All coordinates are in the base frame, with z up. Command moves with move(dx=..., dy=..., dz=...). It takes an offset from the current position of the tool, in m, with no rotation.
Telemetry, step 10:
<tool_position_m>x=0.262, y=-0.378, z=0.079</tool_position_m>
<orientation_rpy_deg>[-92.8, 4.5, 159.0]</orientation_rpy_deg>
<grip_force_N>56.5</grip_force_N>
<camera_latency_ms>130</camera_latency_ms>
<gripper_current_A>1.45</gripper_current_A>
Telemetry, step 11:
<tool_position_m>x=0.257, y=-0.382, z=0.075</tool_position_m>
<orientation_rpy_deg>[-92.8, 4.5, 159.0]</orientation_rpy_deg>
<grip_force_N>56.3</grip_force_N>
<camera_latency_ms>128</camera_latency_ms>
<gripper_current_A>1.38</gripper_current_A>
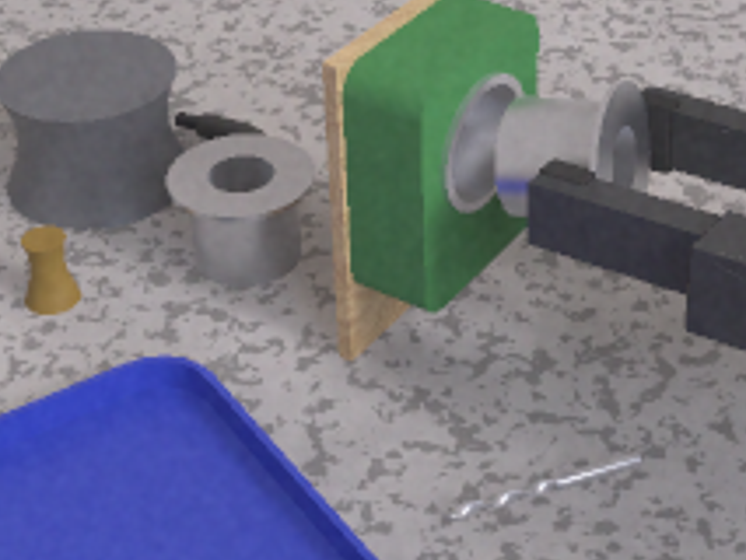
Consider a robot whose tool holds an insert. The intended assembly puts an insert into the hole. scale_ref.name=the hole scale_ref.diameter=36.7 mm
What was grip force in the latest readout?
56.3 N

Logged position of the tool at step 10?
x=0.262, y=-0.378, z=0.079
